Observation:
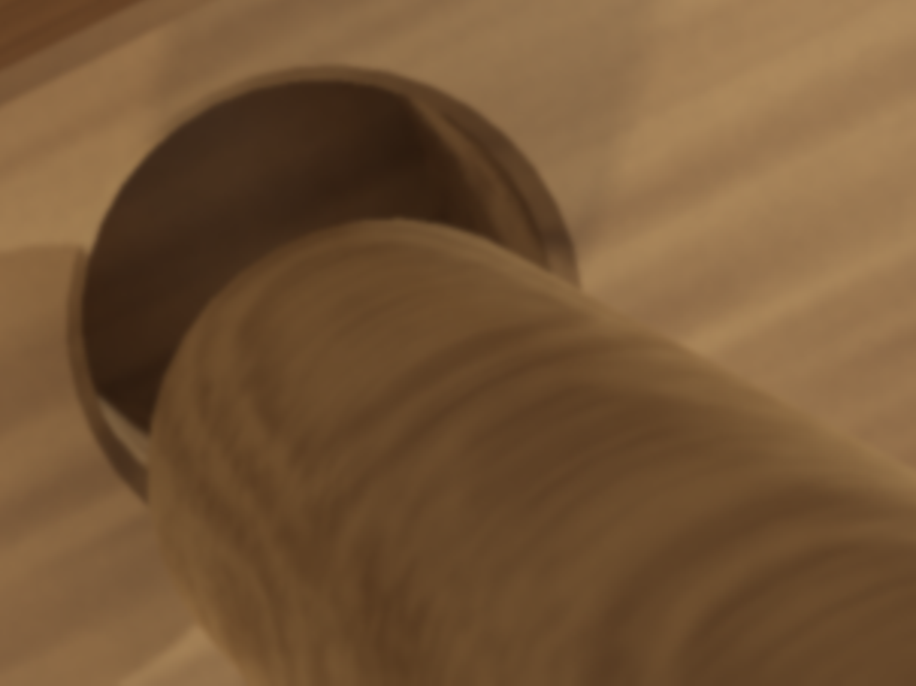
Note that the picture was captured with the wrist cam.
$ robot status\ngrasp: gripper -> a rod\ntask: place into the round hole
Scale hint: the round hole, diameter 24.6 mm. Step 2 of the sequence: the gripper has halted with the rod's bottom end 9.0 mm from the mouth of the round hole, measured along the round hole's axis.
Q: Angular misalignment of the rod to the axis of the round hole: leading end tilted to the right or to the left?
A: Left
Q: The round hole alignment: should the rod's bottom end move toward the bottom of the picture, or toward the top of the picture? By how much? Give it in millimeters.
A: Up, 4.0 mm
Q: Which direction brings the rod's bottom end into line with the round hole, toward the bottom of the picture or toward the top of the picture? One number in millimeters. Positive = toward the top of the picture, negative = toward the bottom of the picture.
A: +4.0
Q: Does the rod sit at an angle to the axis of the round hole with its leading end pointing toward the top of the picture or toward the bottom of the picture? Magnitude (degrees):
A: Down, 5°
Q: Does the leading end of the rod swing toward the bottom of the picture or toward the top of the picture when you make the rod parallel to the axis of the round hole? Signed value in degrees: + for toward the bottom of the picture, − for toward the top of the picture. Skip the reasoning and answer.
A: -5
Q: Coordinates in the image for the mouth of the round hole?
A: (324,319)
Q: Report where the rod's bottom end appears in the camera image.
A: (391,470)
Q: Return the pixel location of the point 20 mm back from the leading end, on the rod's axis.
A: (607,643)
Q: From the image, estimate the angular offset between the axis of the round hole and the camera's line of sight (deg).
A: 28°
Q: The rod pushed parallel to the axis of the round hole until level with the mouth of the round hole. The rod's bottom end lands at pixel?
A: (324,395)
